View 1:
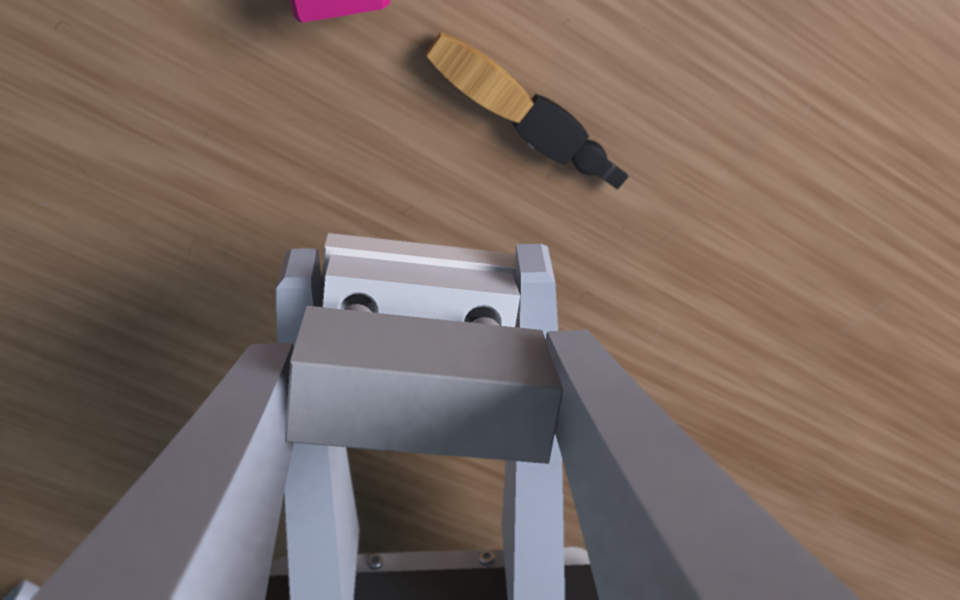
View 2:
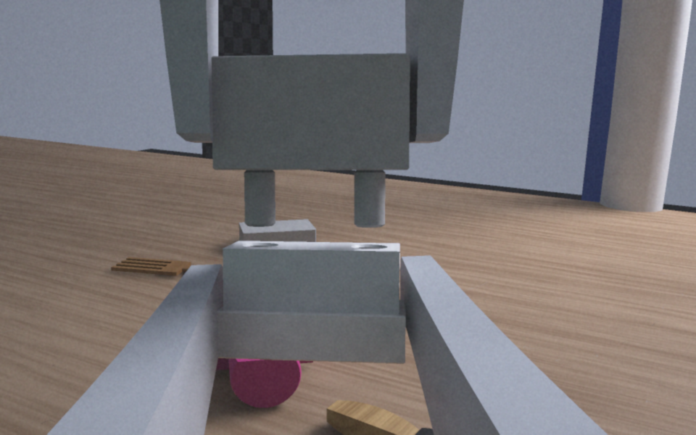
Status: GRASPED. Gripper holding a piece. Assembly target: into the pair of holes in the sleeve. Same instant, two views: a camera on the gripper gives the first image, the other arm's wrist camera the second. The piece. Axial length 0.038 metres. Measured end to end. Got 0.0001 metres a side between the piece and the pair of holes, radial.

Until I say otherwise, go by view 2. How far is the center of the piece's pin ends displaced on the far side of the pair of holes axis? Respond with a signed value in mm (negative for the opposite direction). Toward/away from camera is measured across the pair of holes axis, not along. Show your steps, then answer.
View 2: leading end at (314, 226), pair of holes at (314, 245)
View 1: leading end at (420, 326), pair of holes at (420, 317)
Let g be the gap along the axis, d the offset away from view 2's camera, and s the offset to the right in view 2
s ≈ 0.0 mm
In view 2 it looks 4.6 mm out along the axis: 0.99 g + 0.13 d = 4.6
In view 1 it looks 1.8 mm out along the axis: 0.37 g - 0.93 d + 0.03 s = 1.8
Solving: g = 4.7 mm, d = -0.1 mm
So: -0.1
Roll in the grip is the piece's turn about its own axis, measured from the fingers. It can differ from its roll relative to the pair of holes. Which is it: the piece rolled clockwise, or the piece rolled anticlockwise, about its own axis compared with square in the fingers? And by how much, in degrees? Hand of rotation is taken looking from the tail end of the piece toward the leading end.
Clockwise, 9 degrees
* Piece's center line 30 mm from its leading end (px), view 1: (423, 392)
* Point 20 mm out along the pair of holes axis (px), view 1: (422, 357)
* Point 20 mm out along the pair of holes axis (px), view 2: (314, 160)
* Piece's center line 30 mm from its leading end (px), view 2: (313, 96)
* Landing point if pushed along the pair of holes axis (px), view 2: (314, 245)
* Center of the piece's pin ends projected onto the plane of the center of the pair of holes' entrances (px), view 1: (420, 317)
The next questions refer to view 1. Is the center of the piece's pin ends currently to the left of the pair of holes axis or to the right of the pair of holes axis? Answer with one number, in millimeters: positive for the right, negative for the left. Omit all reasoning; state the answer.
0.0
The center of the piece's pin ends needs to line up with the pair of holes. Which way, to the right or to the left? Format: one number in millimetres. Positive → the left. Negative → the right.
0.0
